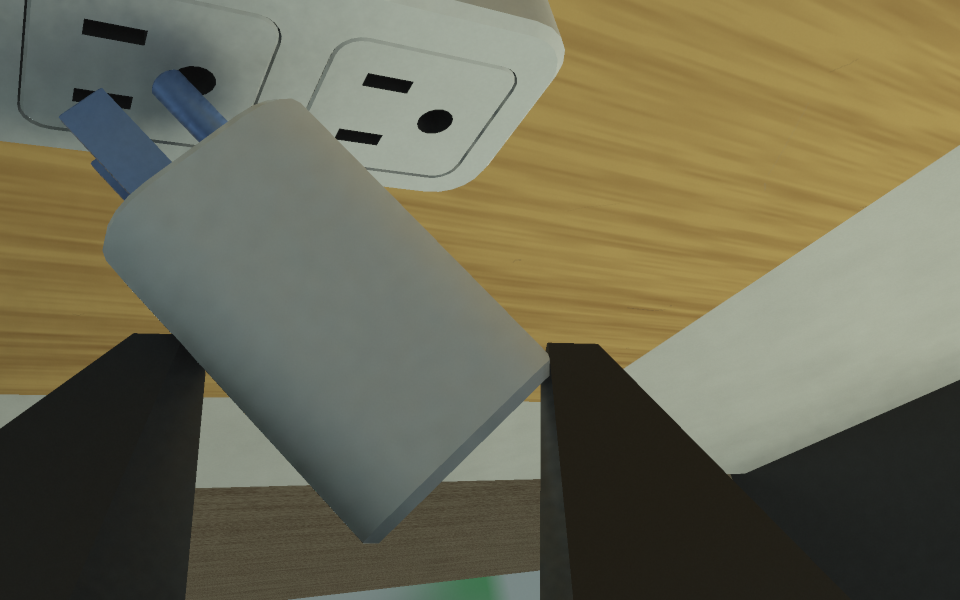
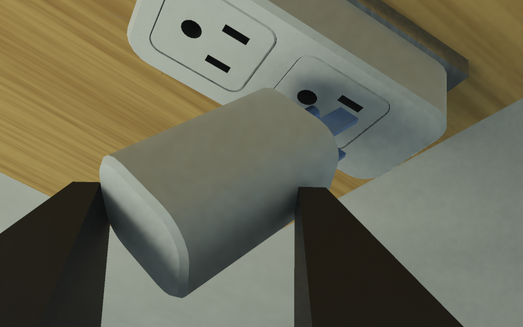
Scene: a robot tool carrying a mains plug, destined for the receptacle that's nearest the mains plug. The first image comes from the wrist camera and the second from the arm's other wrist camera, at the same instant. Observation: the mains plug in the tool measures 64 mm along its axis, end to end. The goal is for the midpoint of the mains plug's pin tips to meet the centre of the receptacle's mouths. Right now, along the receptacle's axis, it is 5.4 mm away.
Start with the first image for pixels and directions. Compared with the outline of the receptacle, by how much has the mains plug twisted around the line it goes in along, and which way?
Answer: Anticlockwise, 25.9°.

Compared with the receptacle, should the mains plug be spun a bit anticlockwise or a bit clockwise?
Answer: clockwise

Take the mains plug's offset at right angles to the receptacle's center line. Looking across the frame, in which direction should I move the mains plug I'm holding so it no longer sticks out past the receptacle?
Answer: To the right.

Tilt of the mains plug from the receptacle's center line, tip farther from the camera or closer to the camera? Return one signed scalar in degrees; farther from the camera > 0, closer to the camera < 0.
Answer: -2.9
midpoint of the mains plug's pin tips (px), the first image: (128, 105)
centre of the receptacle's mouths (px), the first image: (149, 73)
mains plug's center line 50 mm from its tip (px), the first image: (384, 376)
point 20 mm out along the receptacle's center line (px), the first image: (156, 192)
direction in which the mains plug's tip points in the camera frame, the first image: [-0.70, -0.71, 0.12]
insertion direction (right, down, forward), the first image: [-0.22, -0.87, 0.44]
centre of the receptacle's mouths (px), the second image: (323, 107)
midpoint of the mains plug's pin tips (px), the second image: (330, 122)
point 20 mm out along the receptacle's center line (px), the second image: (311, 158)
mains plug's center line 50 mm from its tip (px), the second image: (192, 199)
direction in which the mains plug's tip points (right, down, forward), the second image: [0.71, -0.40, 0.58]
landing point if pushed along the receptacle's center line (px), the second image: (332, 109)
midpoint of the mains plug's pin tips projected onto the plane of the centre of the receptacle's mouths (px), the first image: (127, 75)

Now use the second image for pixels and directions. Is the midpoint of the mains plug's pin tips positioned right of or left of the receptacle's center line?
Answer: right

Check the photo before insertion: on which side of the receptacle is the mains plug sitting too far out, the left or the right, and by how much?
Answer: The right, 2.9 mm
